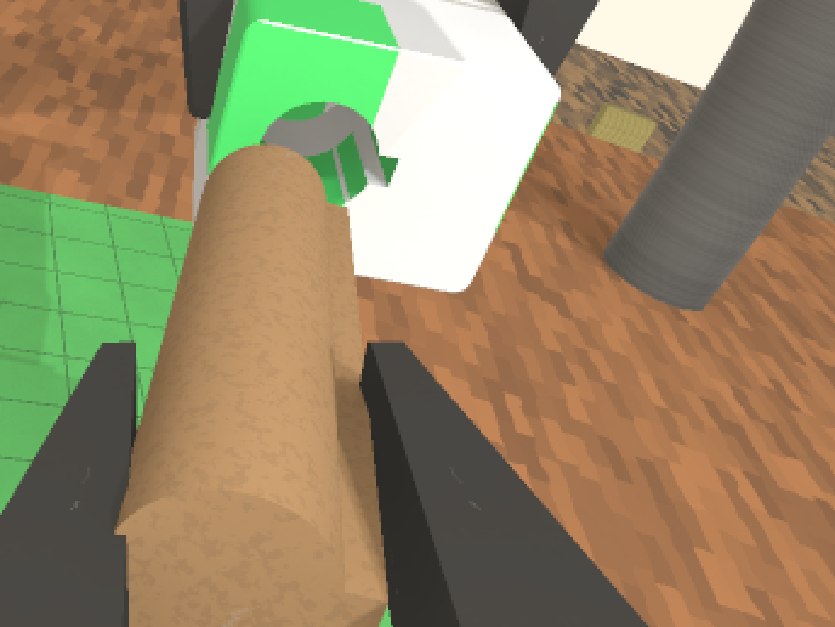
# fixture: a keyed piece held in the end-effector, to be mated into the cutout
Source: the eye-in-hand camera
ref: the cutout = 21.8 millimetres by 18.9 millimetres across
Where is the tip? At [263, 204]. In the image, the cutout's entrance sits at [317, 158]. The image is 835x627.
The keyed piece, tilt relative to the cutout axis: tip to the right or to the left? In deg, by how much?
right, 4°
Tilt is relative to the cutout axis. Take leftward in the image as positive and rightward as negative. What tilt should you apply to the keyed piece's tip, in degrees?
4°
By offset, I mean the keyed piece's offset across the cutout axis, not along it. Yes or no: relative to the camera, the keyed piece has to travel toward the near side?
Yes
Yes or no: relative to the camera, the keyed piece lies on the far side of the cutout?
Yes
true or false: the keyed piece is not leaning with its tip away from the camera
false
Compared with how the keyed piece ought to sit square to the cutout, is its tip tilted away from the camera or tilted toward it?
Away from the camera
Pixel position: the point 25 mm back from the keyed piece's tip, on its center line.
[255, 275]
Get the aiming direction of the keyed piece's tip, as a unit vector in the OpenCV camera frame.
[0.13, -0.47, 0.87]
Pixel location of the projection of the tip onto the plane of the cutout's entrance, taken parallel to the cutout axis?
[260, 173]
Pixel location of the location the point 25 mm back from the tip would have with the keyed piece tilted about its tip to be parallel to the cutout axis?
[274, 302]
